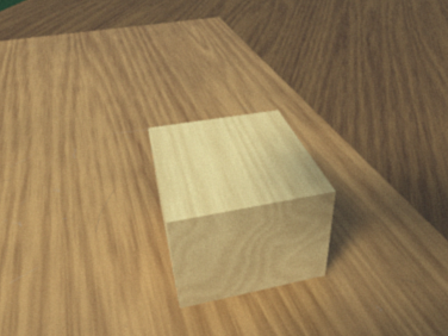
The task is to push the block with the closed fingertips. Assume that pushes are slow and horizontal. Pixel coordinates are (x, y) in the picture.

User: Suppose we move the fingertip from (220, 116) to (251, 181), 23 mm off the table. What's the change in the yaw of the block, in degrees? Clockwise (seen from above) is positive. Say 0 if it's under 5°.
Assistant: 27
